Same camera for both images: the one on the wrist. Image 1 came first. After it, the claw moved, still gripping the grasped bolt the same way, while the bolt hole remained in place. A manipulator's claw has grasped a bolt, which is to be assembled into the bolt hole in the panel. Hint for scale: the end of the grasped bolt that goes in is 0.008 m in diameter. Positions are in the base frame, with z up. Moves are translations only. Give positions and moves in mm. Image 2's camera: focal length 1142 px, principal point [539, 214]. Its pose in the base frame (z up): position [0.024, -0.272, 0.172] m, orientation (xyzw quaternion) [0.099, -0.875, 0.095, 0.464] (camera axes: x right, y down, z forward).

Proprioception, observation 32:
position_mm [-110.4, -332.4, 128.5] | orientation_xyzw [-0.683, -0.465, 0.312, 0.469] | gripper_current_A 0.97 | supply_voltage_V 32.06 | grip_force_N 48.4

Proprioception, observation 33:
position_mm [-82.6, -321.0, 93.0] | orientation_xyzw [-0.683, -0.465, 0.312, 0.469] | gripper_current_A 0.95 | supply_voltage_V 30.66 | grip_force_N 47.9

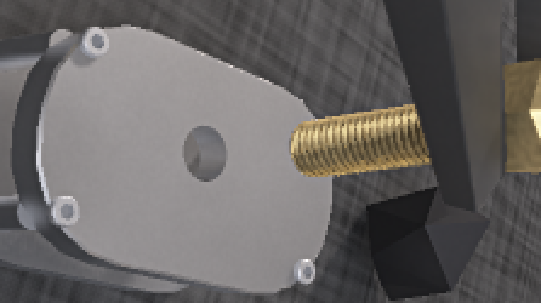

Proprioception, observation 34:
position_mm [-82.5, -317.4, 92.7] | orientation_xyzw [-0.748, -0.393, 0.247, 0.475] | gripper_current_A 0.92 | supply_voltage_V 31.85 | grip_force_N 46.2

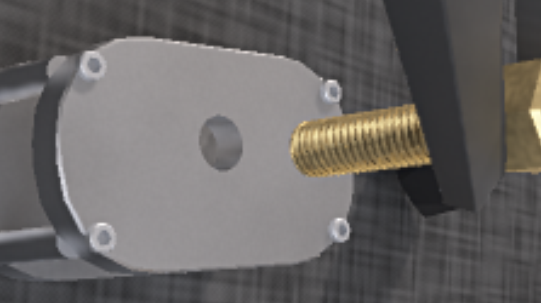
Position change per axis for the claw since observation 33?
[0.1, 3.6, -0.3]
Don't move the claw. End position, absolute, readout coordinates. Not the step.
[-82.5, -317.4, 92.7]
